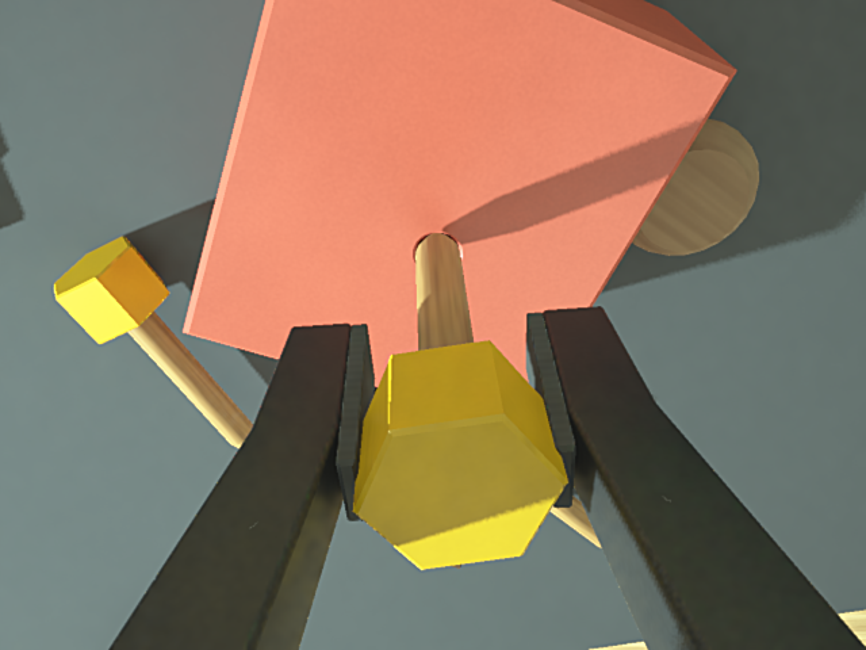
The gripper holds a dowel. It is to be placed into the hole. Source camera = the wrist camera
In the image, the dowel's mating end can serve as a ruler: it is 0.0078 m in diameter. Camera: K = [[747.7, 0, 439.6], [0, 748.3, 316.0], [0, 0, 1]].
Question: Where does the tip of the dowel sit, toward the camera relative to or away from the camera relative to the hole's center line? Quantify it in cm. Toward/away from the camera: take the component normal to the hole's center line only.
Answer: toward, 0.3 cm
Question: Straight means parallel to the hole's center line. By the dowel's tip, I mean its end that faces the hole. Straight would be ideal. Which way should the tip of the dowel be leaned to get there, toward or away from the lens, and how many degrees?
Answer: Toward the lens, 5.5°
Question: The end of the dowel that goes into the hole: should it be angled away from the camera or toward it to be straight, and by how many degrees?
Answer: Toward the camera, 5.5°
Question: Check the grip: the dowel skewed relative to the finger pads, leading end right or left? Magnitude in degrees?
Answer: left, 0.9°
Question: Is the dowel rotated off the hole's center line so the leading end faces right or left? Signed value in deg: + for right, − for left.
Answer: -0.8
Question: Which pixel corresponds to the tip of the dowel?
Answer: (437,245)
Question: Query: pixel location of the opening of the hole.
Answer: (437,253)
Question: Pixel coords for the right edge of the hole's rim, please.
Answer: (460,252)
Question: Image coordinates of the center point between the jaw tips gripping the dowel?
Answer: (448,345)
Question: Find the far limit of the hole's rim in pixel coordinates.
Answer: (438,272)
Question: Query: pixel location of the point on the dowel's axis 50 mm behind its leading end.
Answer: (452,415)
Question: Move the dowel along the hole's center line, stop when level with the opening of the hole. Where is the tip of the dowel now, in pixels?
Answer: (436,240)
